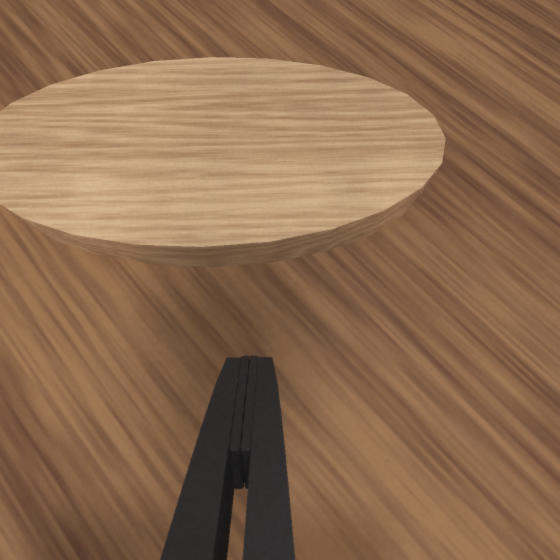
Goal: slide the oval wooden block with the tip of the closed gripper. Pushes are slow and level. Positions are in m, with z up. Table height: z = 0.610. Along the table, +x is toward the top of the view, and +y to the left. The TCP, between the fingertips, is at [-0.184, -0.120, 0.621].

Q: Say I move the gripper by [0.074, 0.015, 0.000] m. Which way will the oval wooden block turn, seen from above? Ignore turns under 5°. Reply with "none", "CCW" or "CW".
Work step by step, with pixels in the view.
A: The push goes from [251, 373] to [214, 169].
In the view, it goes mostly up.
The center of mass is at [211, 160].
The push's line passes through the center of mass.
Pushing up, through the center of mass, slides it with almost no turn.
Answer: none
